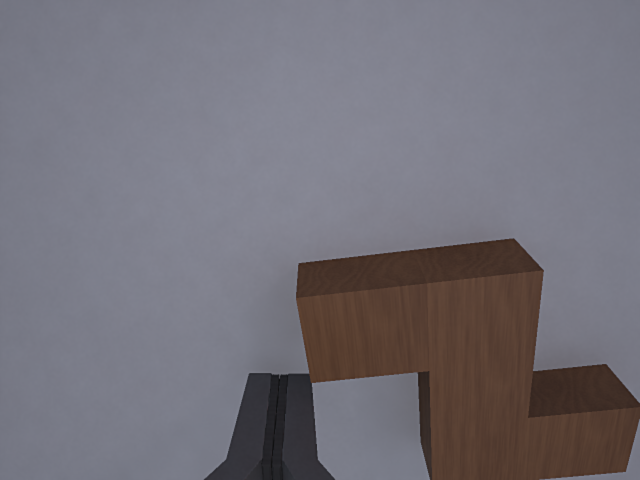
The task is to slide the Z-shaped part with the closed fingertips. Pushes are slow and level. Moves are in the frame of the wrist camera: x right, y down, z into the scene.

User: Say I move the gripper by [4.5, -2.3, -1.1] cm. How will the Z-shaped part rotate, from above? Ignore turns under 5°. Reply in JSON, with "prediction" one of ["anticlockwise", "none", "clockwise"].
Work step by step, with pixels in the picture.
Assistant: The push goes from [280, 384] to [432, 318].
In the picture, it goes mostly right.
The center of mass is at [470, 372]. Projected to the push's height, it's at [466, 364].
The push's line passes above the center of mass.
Pushing right, above the center of mass, turns it clockwise.
Answer: {"prediction": "clockwise"}
